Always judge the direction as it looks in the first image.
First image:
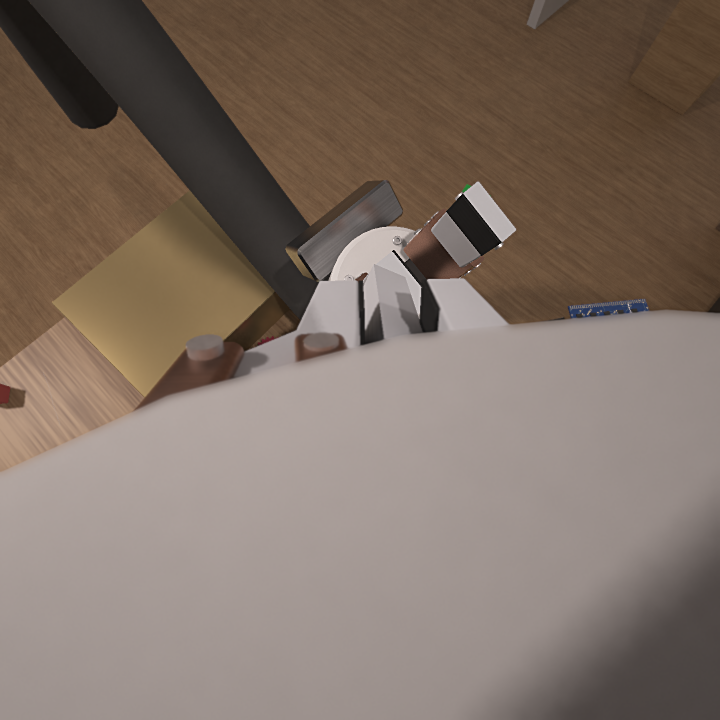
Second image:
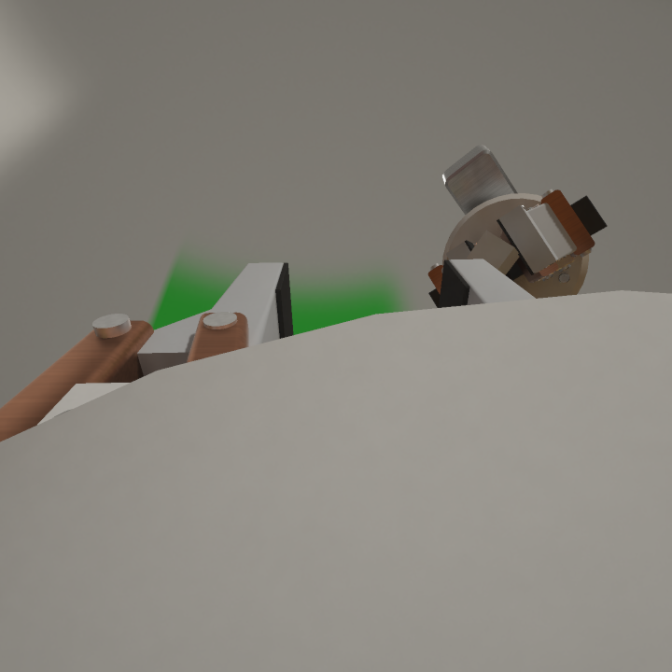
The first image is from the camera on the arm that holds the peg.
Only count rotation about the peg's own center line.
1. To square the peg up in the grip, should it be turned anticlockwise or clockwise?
anticlockwise
